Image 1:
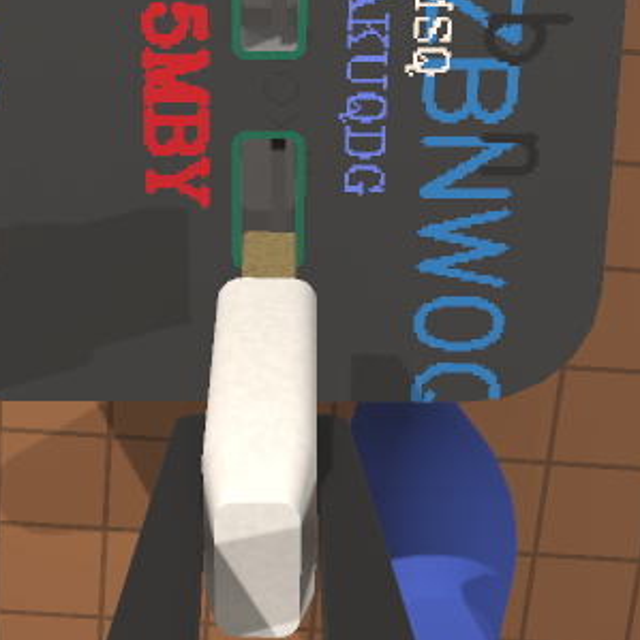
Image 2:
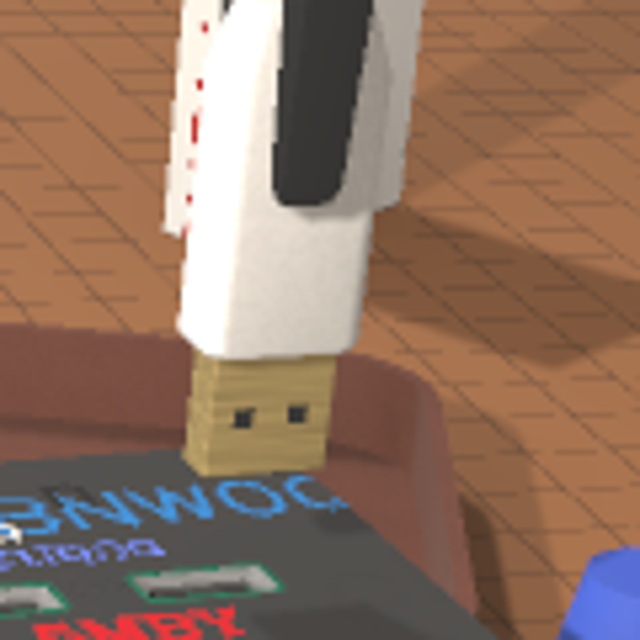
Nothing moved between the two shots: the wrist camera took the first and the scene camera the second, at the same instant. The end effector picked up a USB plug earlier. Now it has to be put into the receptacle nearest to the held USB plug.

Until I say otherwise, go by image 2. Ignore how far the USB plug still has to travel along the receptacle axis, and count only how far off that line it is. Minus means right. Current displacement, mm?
-3.3 mm
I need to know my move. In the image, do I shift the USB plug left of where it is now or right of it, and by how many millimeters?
Left of it, 3.3 mm
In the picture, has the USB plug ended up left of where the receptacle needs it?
No
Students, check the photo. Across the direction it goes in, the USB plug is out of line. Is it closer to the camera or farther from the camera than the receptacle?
Farther
